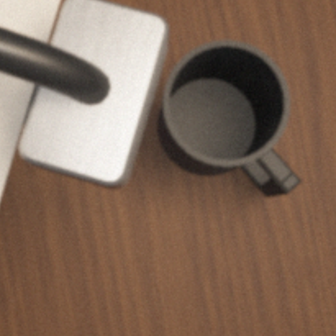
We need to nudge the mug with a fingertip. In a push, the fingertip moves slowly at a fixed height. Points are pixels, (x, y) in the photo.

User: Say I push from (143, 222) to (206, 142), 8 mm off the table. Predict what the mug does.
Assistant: It slides along with almost no turn.
